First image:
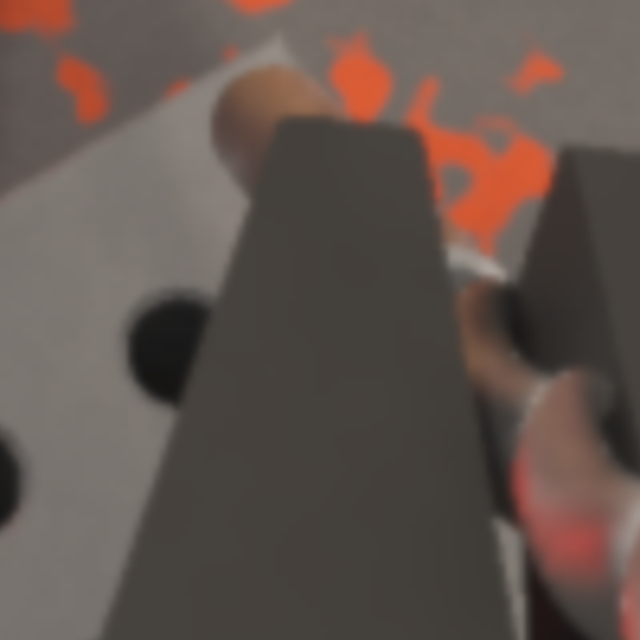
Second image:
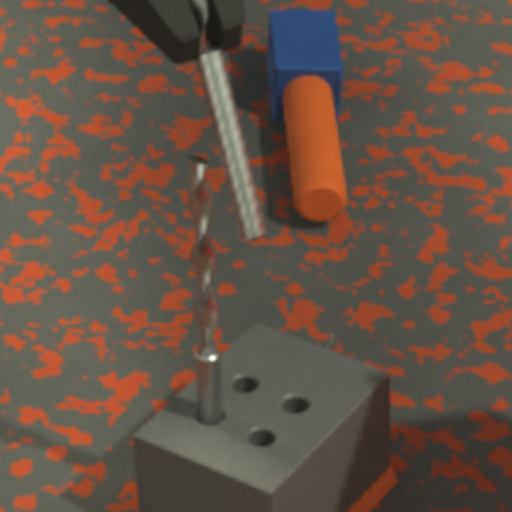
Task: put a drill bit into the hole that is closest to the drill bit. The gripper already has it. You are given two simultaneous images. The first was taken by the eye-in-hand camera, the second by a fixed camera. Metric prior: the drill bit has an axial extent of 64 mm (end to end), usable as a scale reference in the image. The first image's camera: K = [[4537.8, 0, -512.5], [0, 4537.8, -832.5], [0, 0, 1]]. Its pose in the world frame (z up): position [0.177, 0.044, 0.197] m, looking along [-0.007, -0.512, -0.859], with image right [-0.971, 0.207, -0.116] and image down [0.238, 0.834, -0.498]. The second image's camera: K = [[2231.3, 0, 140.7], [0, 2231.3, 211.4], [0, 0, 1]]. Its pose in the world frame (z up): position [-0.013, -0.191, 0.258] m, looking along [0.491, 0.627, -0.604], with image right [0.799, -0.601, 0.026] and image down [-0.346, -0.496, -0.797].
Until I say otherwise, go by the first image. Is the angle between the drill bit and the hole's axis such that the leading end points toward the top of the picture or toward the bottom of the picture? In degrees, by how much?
Up, 23°
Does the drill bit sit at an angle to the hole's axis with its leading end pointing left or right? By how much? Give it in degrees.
Left, 2°
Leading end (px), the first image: (272, 126)
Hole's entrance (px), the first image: (182, 351)
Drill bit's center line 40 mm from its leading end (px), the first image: (543, 439)
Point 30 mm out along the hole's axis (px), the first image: (249, 180)
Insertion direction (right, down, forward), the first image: [0.07, 0.42, 0.90]
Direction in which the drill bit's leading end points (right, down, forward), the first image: [0.02, 0.04, 1.00]
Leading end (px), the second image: (254, 236)
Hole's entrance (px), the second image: (261, 436)
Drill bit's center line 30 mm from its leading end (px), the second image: (204, 39)
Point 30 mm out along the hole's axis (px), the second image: (256, 279)
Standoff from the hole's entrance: 37.6 mm
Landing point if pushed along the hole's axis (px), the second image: (261, 436)
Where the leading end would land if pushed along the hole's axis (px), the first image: (183, 351)
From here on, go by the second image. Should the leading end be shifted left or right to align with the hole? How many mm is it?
0.0 mm
